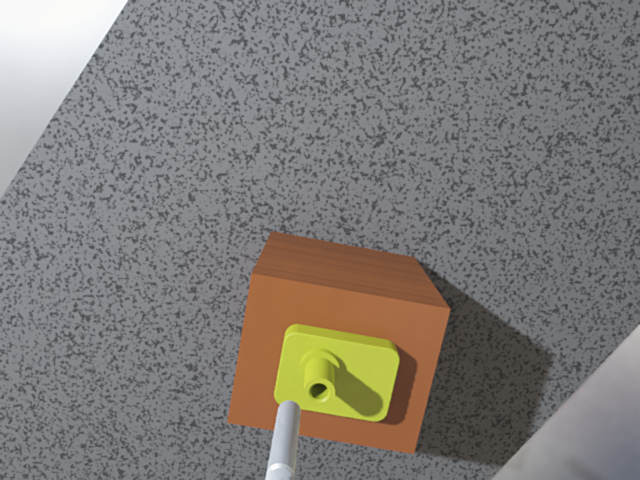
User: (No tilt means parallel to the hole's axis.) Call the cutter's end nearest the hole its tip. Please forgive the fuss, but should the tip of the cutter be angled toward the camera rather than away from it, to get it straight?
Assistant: Yes
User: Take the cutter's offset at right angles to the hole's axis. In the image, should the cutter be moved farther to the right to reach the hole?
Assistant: Yes
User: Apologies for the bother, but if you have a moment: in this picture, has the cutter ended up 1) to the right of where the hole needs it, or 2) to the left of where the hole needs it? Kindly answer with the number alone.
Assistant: 2
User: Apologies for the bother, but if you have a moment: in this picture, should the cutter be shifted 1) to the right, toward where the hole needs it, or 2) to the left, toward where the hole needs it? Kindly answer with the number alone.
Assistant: 1
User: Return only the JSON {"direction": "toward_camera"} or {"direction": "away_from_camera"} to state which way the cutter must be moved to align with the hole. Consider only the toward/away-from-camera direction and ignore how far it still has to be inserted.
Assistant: {"direction": "away_from_camera"}
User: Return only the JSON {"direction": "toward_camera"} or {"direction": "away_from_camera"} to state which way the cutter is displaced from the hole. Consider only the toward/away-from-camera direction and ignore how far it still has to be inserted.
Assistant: {"direction": "toward_camera"}
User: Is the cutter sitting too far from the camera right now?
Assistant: No
